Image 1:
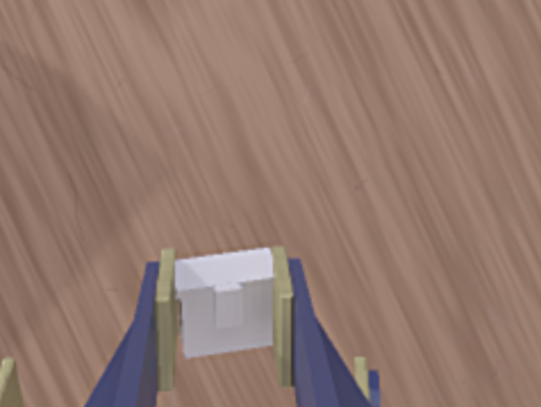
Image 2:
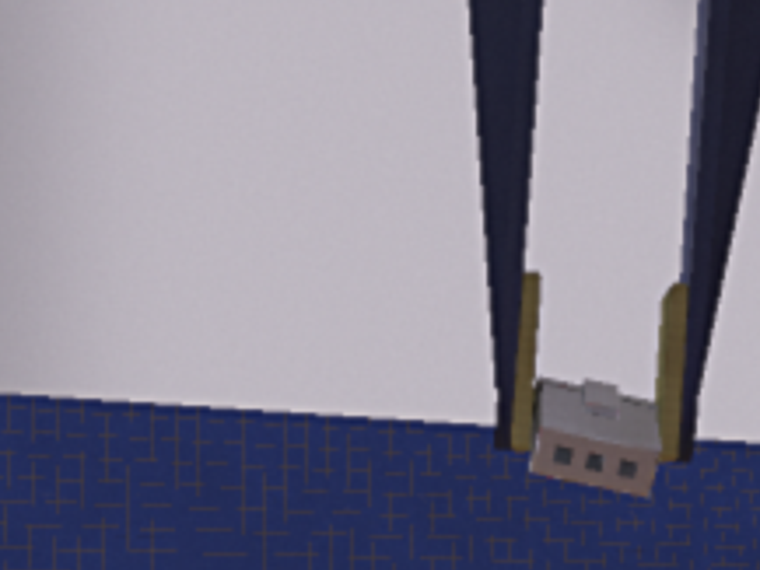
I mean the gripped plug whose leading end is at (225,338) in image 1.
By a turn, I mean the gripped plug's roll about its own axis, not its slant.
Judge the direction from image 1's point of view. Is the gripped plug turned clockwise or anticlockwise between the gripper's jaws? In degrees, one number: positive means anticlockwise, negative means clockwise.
9
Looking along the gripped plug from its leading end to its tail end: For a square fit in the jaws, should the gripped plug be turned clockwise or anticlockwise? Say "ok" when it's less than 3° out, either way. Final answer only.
Anticlockwise
